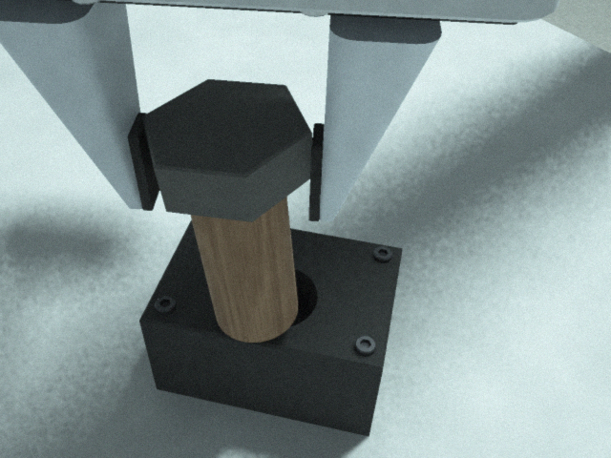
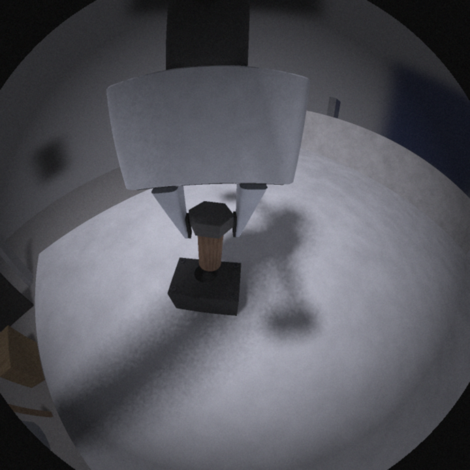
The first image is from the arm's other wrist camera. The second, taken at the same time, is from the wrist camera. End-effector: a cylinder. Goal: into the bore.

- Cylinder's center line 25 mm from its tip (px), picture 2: (210, 245)
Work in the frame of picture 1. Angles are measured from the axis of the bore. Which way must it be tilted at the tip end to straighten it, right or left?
left
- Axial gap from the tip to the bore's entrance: 3.8 mm
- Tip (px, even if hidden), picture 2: (209, 263)
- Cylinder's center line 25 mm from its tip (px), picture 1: (246, 245)
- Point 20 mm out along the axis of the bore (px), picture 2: (203, 260)
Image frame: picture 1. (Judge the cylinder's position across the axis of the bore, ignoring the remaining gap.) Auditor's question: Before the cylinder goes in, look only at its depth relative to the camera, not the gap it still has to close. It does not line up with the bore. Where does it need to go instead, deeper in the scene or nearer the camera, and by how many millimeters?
Deeper in the scene, 8.3 mm
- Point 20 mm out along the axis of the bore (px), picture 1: (276, 245)
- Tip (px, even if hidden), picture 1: (257, 311)
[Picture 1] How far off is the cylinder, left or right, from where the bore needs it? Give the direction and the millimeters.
5.4 mm left
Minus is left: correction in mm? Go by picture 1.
5.4 mm
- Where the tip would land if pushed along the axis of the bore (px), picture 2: (210, 265)
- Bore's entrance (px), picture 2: (205, 272)
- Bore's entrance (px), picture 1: (277, 295)
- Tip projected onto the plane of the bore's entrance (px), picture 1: (257, 320)
